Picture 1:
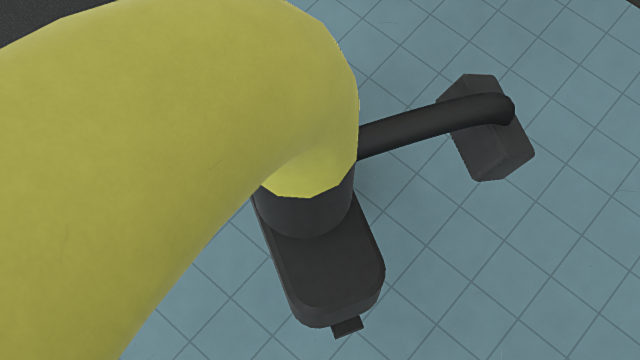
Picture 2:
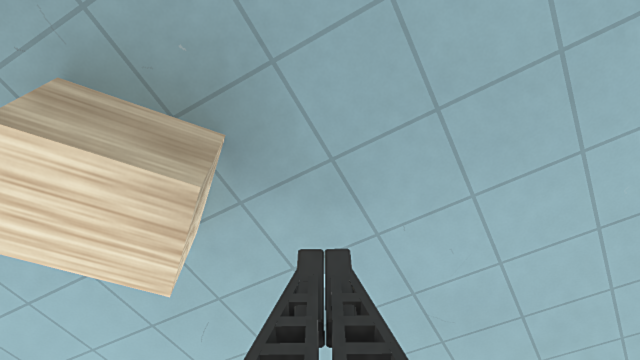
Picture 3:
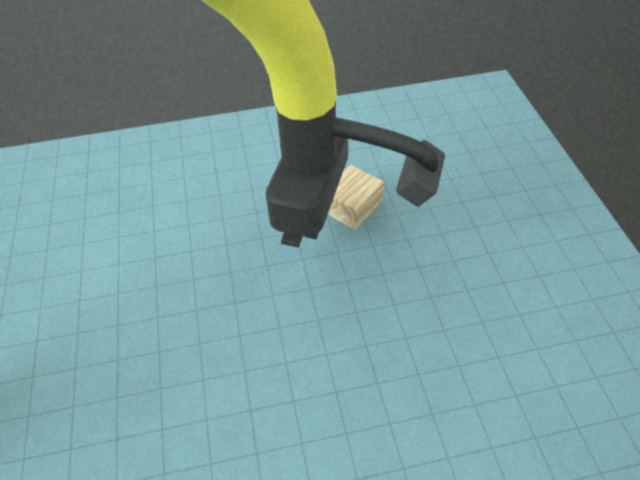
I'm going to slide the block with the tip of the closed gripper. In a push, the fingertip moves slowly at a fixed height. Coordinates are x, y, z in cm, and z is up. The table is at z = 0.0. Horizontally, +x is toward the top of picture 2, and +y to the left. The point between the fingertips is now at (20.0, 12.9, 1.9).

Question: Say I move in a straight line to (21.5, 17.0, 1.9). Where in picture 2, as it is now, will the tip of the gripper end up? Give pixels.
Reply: (175, 221)

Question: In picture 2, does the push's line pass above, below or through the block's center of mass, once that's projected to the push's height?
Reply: Through it

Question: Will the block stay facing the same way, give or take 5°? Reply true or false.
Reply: true
